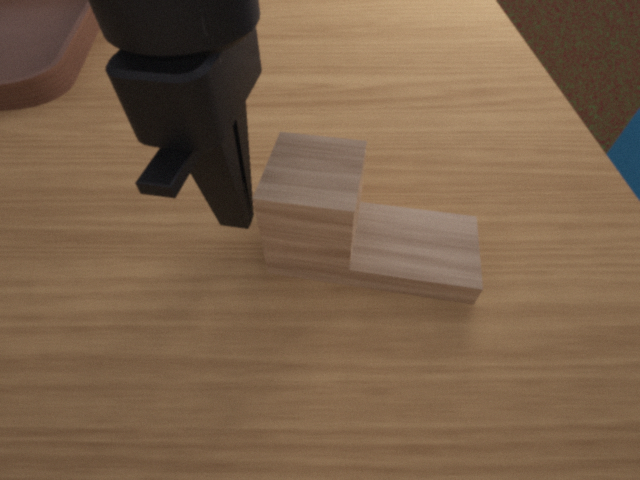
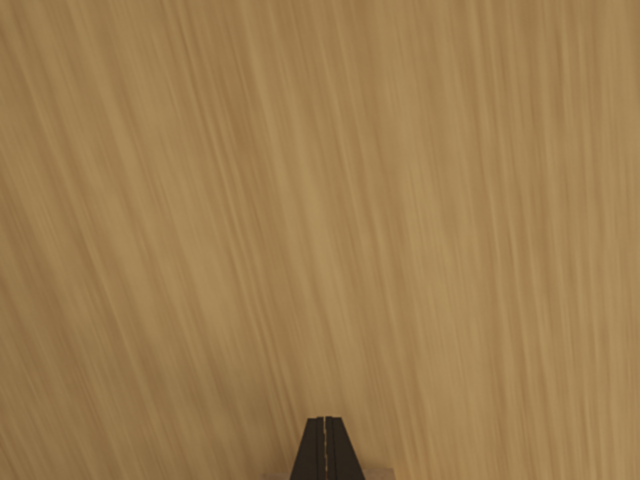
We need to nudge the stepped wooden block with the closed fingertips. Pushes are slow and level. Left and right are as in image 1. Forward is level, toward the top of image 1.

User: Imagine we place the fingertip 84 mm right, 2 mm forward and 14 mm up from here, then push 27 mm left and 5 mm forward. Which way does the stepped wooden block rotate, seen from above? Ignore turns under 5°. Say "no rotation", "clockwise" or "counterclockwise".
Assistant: counterclockwise
